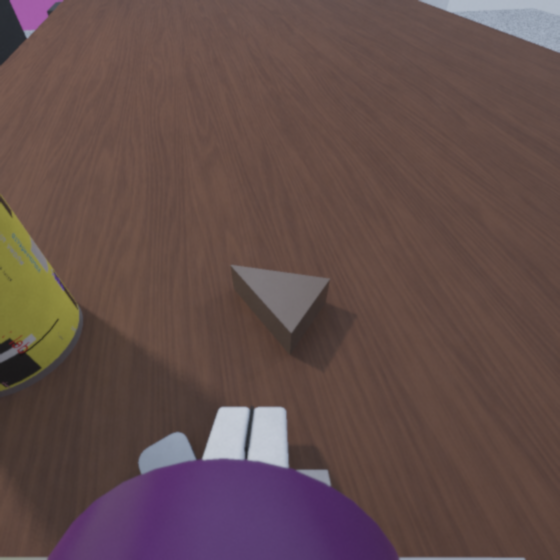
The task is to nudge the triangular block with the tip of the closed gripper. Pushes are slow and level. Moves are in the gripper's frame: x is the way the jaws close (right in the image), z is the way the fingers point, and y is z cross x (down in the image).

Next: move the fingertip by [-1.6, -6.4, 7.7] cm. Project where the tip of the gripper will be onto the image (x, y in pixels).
[235, 259]

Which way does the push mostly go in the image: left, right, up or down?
up

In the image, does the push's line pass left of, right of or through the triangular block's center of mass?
Left of it

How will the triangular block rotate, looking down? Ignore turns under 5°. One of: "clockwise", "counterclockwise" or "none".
clockwise
